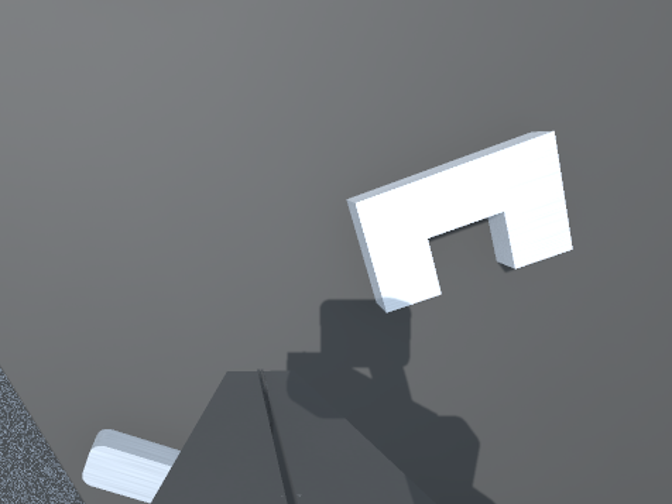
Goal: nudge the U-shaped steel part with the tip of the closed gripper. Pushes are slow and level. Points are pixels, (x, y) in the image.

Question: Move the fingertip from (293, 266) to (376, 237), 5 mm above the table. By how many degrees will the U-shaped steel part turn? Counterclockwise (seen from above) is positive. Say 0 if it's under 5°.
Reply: 0
